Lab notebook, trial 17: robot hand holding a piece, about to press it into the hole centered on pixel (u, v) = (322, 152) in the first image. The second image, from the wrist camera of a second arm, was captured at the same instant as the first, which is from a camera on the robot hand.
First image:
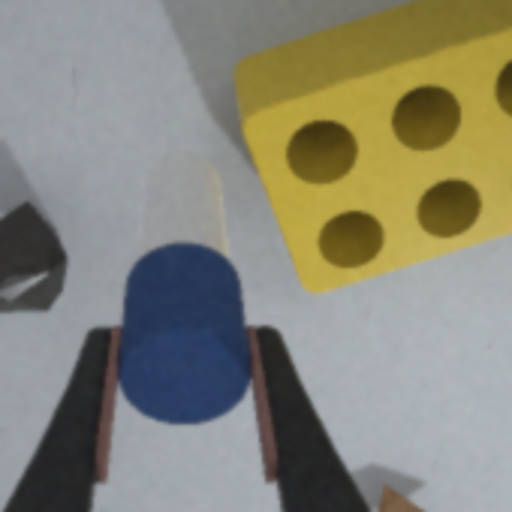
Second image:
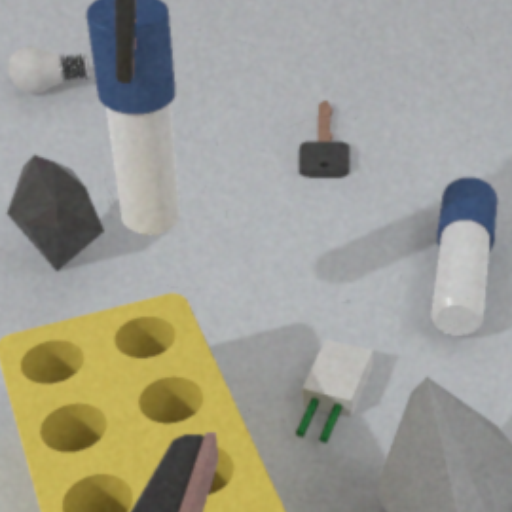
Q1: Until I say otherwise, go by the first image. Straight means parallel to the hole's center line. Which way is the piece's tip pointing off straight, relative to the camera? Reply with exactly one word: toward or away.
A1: away
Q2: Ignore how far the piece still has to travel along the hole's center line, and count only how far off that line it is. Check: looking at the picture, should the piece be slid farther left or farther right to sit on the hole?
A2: Farther right
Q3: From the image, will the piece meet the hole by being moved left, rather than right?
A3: No
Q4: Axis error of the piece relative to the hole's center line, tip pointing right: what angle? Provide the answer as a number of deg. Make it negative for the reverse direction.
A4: -1
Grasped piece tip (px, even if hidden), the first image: (181, 182)
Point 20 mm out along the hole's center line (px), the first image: (334, 191)
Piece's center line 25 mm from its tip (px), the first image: (182, 236)
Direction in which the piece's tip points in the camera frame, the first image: [0.02, -0.57, 0.82]
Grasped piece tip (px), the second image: (151, 220)
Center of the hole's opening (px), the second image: (145, 336)
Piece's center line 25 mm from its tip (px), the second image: (144, 153)
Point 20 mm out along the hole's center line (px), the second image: (136, 287)
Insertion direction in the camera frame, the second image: [-0.02, 0.68, 0.73]
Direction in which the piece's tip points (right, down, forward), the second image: [-0.06, 0.68, 0.73]
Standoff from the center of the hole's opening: 16.8 mm
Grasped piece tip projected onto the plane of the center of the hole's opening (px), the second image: (158, 261)
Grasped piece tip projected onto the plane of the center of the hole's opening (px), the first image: (181, 150)
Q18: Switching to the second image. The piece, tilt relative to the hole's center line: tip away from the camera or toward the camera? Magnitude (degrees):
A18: 1° away
